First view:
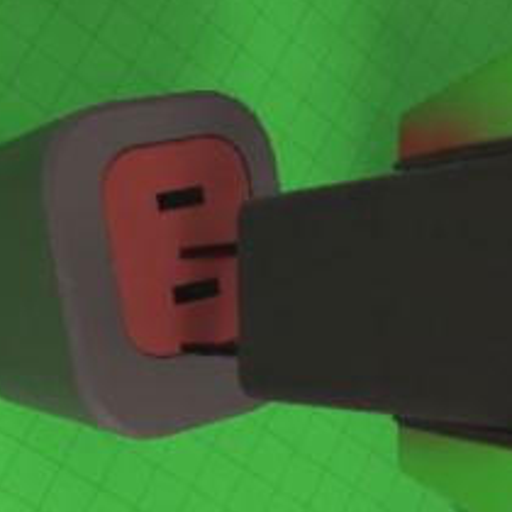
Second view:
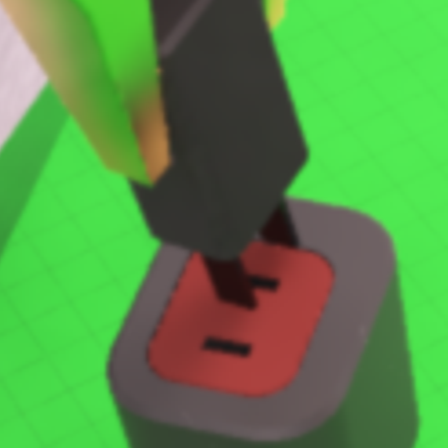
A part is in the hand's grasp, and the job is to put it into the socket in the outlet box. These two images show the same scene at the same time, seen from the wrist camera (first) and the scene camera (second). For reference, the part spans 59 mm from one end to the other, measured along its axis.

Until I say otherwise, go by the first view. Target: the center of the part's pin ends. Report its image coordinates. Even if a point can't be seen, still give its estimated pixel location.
[197, 301]
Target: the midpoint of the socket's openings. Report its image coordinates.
[188, 245]
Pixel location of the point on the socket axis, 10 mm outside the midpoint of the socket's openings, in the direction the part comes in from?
[228, 241]
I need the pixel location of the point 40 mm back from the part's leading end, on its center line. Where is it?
[433, 294]
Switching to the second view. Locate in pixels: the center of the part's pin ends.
[260, 273]
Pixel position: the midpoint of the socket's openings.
[241, 313]
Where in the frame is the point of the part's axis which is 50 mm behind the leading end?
[172, 35]
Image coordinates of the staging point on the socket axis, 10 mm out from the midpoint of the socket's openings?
[231, 272]
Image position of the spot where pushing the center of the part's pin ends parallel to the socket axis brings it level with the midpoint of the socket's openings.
[260, 275]
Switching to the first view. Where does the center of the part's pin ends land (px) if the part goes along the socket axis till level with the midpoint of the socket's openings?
[195, 301]
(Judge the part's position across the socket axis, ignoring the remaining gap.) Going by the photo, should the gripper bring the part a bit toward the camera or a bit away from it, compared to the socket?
A bit toward the camera, 0.8 mm.
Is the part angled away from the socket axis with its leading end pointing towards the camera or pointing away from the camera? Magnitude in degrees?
towards, 6°
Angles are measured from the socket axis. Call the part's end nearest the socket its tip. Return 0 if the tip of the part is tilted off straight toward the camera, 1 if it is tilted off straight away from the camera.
0
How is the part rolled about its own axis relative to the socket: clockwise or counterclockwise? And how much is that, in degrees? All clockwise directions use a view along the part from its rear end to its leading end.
clockwise, 11°
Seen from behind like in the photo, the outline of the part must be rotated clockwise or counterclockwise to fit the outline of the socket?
counterclockwise
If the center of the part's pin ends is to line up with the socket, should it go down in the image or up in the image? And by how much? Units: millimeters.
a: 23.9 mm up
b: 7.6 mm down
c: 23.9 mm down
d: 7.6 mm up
d
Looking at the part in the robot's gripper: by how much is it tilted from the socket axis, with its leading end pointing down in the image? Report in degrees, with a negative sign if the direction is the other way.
1
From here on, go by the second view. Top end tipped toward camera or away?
away
